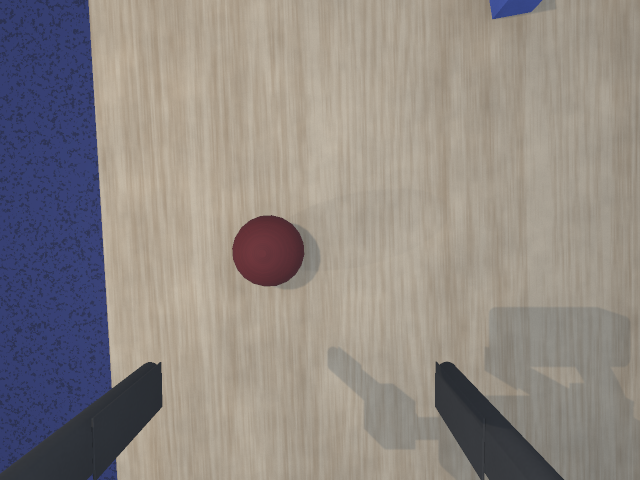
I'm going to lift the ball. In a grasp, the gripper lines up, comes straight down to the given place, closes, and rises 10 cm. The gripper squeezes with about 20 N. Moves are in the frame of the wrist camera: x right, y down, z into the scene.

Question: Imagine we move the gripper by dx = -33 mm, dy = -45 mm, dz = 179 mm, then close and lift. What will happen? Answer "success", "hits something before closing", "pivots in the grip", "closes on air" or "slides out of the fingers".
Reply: success

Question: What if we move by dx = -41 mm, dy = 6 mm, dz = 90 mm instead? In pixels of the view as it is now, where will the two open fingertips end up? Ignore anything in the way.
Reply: (165, 333) and (325, 333)

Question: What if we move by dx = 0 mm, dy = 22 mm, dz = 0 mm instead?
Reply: (162, 440) and (435, 441)

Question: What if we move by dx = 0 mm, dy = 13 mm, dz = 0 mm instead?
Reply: (162, 417) and (435, 417)

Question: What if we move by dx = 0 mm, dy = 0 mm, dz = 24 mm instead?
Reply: (186, 361) and (417, 361)

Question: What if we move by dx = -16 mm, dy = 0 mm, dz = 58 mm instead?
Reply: (181, 339) and (369, 339)

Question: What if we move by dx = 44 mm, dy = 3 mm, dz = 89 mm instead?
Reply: (292, 330) and (454, 330)

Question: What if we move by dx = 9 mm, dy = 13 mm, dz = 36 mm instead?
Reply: (214, 379) and (427, 379)
